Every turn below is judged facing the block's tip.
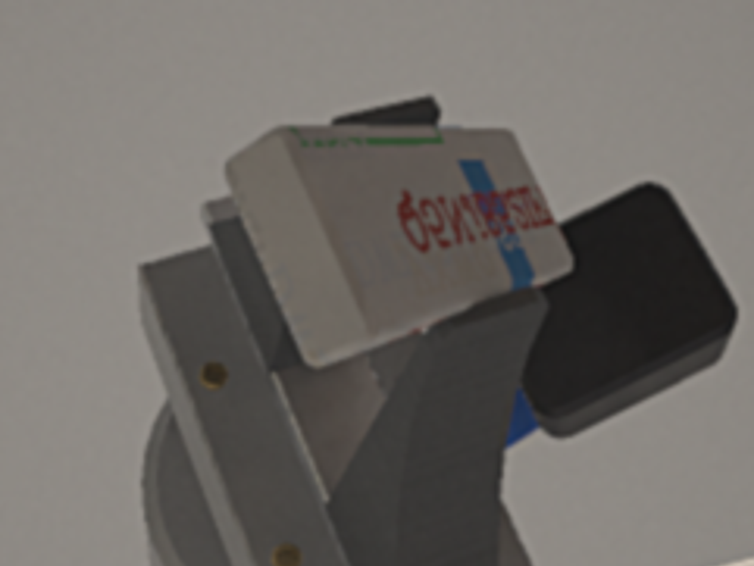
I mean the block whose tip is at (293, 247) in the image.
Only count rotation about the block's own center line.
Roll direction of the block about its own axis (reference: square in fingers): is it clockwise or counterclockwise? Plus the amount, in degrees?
clockwise, 9.9 degrees
